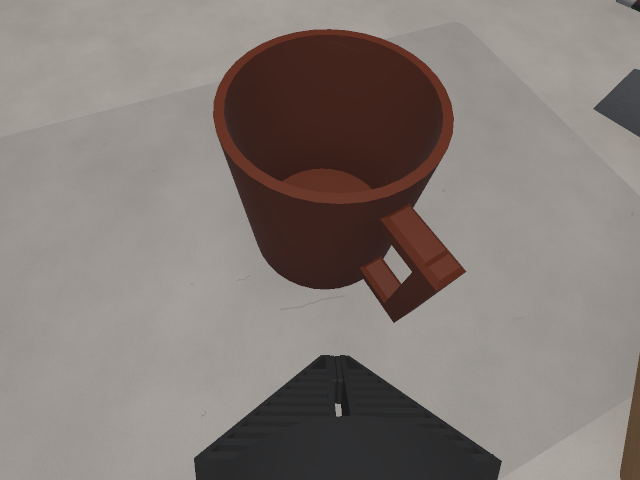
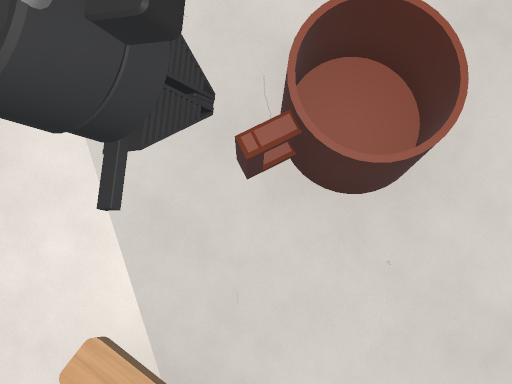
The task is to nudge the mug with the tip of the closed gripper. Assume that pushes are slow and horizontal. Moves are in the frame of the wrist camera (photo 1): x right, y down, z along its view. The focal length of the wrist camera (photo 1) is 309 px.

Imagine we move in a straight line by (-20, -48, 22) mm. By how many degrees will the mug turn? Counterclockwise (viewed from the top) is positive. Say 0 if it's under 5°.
-12
